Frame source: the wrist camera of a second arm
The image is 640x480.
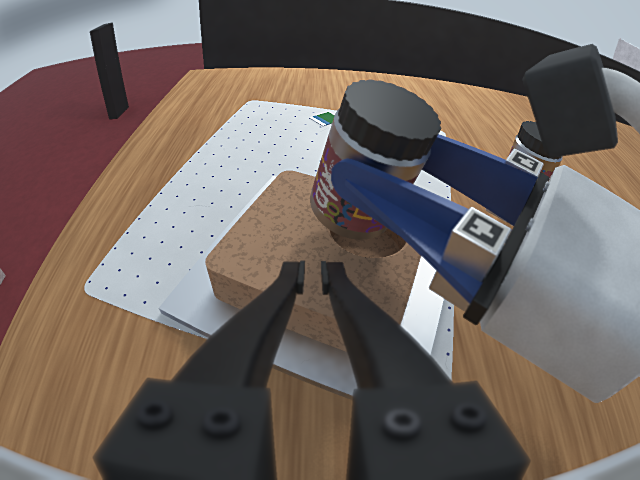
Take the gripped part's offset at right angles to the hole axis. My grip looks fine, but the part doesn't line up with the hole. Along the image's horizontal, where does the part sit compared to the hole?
To the left of it.
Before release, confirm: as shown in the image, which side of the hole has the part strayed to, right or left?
Left
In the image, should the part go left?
No
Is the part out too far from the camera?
No
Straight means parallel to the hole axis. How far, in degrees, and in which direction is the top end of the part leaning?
12° to the right
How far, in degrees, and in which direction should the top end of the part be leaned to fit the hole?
12° to the left
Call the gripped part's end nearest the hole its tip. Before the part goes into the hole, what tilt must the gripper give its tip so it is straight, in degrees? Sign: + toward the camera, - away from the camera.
+7°
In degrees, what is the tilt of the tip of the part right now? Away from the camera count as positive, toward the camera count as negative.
+7°
